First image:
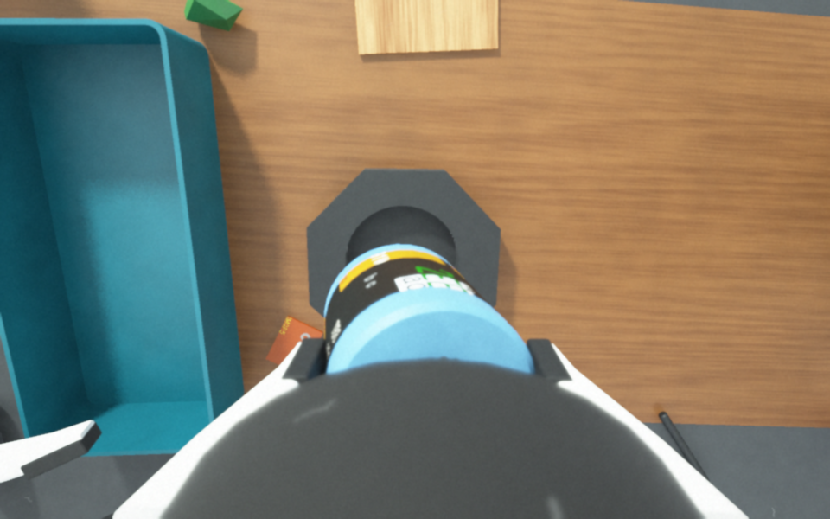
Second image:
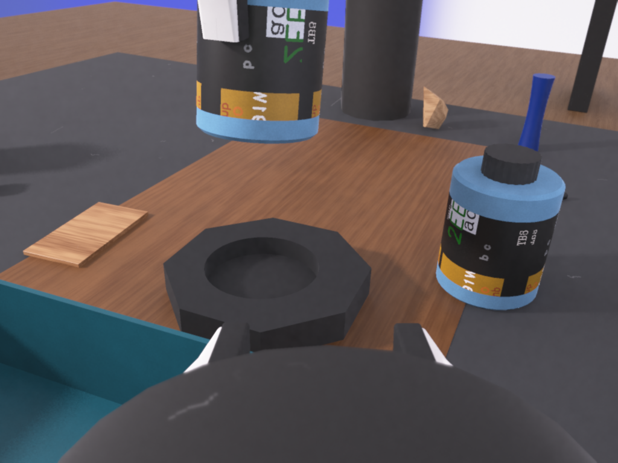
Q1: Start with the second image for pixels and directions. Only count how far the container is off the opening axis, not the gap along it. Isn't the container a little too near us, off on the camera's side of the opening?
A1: Yes
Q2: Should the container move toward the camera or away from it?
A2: away
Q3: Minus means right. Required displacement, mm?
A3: -1.2 mm
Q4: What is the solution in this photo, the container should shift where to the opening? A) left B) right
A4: B
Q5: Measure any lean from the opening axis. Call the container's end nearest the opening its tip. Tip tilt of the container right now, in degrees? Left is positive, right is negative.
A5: +3.4°
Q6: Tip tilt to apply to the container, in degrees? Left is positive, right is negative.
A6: -3.4°
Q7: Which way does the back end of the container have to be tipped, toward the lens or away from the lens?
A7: Toward the lens
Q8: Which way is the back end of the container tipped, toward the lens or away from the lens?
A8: Away from the lens
